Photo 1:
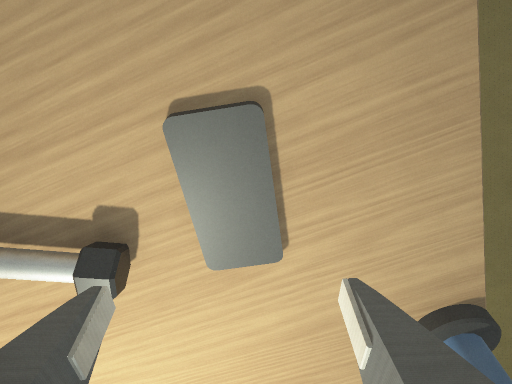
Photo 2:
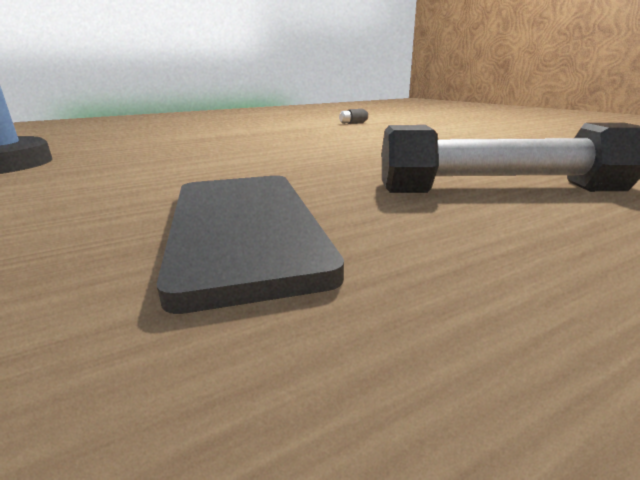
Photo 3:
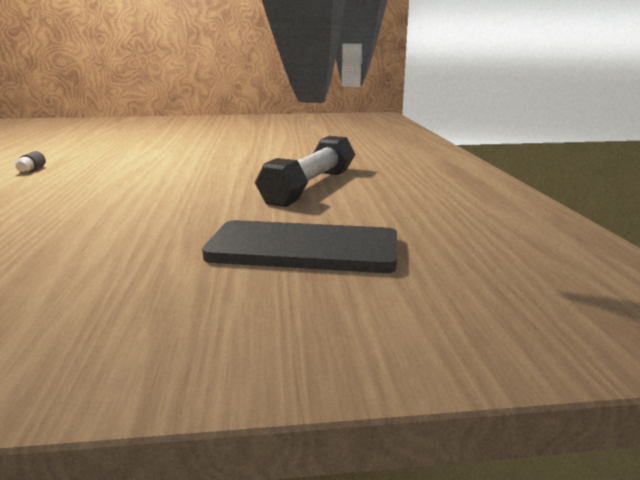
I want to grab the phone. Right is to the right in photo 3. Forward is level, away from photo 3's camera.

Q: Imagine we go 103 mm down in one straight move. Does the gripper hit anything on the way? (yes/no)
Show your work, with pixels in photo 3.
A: Path of the gripper's tip: [334, 93] to [333, 236]
Height above the table: 118 mm to 15 mm
Nothing is in the way.
Answer: no
